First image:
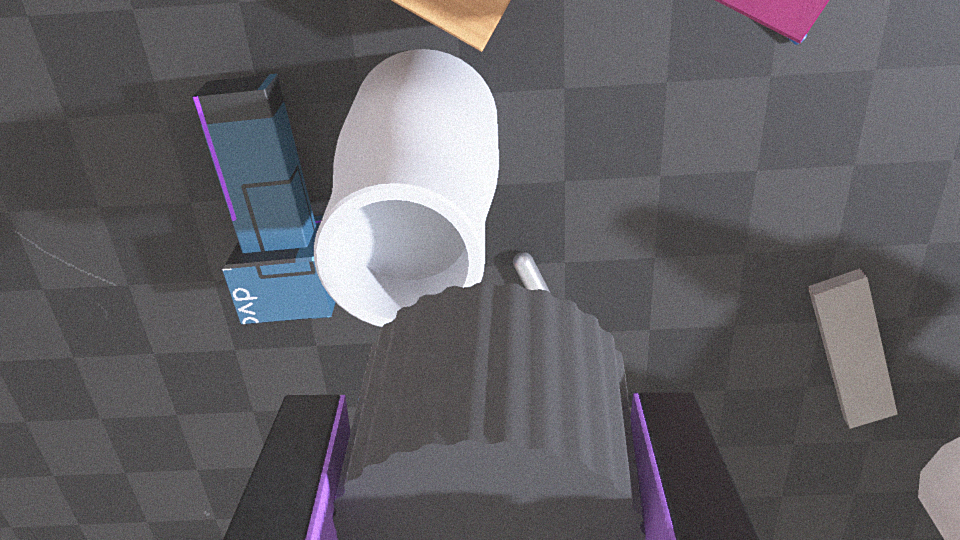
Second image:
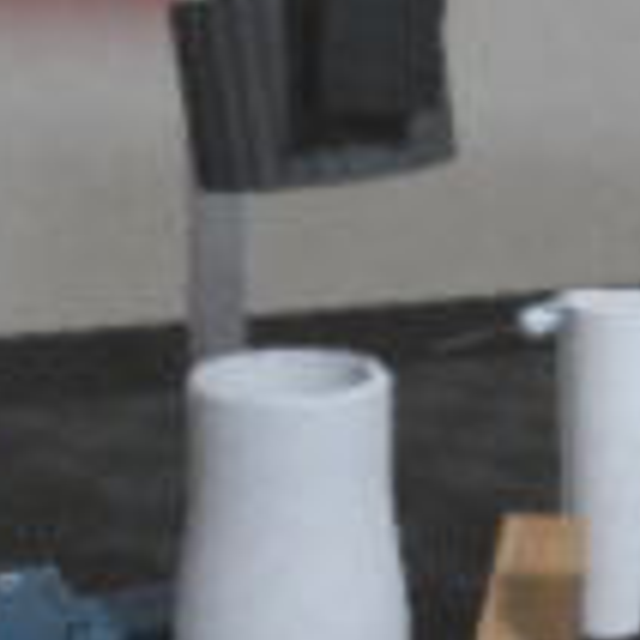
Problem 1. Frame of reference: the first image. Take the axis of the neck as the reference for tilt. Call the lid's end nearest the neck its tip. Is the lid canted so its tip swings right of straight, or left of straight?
Right
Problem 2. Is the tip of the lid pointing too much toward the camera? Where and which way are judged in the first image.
Yes
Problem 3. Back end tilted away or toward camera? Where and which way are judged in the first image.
away
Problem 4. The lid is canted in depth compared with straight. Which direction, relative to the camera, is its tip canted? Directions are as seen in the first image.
Toward the camera
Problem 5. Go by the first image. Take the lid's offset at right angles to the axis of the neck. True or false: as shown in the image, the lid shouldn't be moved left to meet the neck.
False
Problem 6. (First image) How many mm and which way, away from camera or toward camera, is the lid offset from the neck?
2.8 mm toward the camera.
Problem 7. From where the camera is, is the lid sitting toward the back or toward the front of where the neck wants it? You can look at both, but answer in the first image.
front
